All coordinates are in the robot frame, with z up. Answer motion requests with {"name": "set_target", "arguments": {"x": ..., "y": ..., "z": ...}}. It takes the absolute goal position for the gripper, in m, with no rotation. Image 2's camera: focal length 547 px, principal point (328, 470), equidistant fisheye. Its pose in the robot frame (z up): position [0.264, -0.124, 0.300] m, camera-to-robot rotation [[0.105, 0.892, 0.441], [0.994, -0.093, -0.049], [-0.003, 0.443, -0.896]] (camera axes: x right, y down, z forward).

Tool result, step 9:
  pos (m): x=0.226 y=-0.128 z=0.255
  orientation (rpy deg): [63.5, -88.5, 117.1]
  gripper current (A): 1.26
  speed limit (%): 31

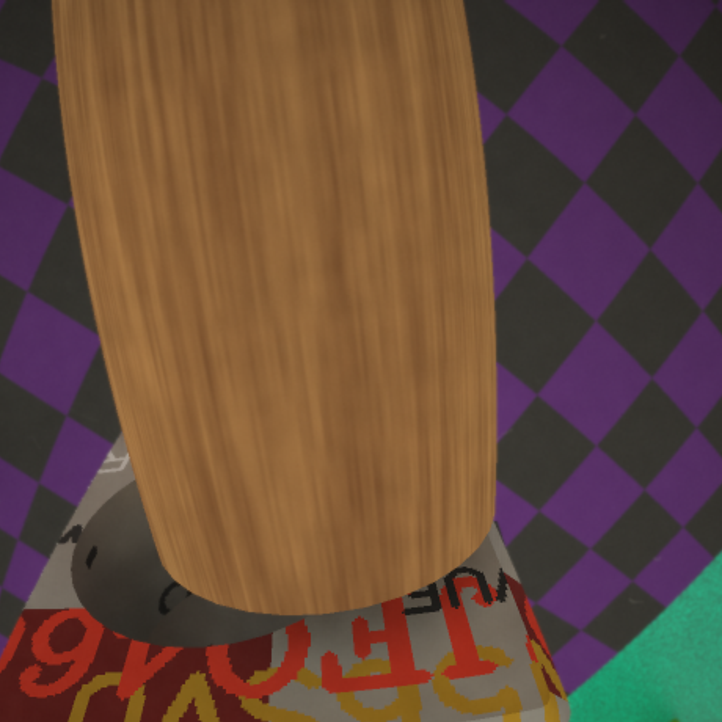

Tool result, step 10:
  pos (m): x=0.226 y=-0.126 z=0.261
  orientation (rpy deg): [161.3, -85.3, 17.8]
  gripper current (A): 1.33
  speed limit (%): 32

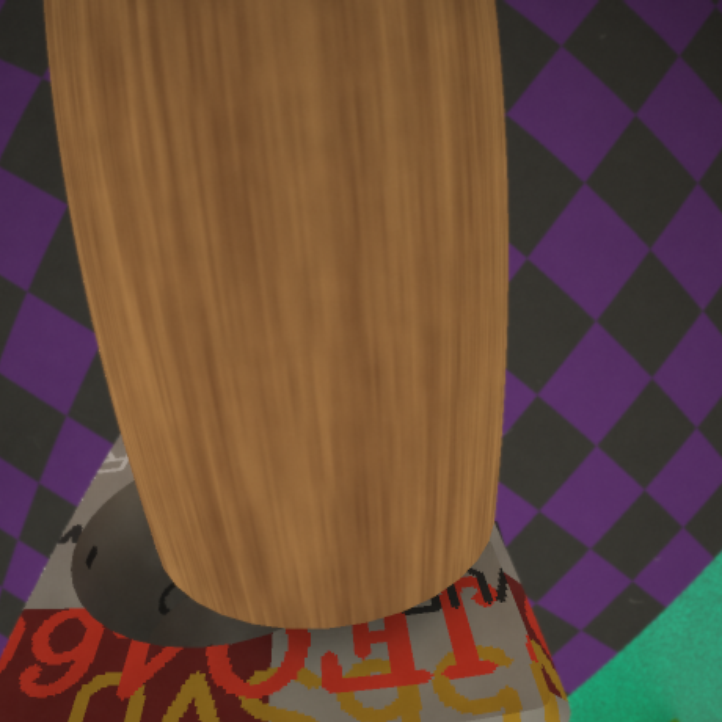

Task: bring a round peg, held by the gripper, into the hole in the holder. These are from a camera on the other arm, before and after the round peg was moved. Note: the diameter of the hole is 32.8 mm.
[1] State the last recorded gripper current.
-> 1.33 A
